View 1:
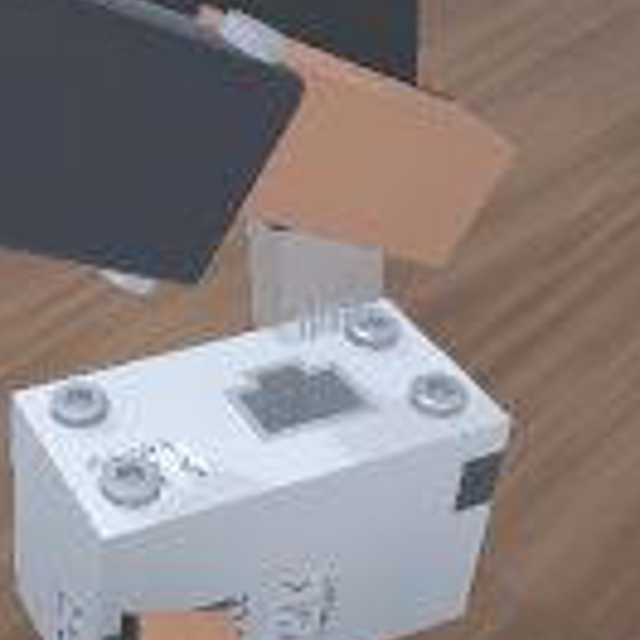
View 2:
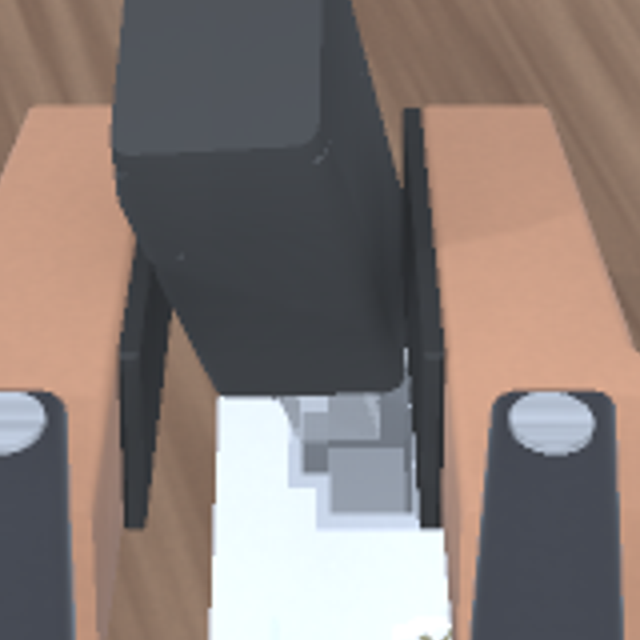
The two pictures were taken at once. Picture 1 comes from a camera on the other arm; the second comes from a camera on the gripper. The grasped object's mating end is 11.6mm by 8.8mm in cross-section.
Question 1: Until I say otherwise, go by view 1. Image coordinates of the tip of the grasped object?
[317, 320]
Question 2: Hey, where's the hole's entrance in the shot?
[301, 400]
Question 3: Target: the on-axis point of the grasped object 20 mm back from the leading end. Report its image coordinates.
[311, 145]
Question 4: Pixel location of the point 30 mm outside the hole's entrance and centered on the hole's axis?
[333, 155]
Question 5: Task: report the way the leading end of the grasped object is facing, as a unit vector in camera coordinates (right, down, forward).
[0.11, 0.87, 0.49]
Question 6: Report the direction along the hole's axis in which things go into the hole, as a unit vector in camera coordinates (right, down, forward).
[0.00, 0.81, 0.59]
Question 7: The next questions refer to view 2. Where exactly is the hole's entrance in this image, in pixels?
[370, 443]
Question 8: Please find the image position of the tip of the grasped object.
[340, 370]
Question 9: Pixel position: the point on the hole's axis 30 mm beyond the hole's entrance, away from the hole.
[378, 267]
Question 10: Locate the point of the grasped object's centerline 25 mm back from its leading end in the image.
[290, 235]
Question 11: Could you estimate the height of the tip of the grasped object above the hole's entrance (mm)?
8.2
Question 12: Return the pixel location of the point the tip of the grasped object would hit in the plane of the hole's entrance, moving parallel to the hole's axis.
[340, 413]
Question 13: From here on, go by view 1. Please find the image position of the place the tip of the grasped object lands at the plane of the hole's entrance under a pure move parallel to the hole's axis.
[309, 381]
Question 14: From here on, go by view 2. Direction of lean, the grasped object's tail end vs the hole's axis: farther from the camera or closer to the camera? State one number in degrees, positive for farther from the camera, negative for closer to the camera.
-4
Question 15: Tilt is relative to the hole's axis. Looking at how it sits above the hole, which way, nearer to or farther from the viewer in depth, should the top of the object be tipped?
Away from the viewer
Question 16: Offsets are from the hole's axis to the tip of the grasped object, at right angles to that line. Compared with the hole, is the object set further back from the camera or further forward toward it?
Further back
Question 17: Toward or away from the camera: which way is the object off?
Away from the camera
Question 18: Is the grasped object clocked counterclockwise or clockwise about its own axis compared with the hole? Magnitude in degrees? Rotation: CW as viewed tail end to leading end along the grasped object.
2° clockwise
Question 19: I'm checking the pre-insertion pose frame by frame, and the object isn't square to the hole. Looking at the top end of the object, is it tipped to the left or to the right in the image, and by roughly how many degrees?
To the left, about 9°
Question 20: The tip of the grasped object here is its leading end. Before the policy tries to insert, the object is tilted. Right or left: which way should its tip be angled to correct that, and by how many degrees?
Left, 9 degrees
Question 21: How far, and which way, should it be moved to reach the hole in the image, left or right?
2.6 mm right
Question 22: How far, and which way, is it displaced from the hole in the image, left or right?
2.6 mm left
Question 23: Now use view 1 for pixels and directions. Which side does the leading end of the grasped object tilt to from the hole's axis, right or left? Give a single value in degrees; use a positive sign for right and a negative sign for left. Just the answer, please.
+8
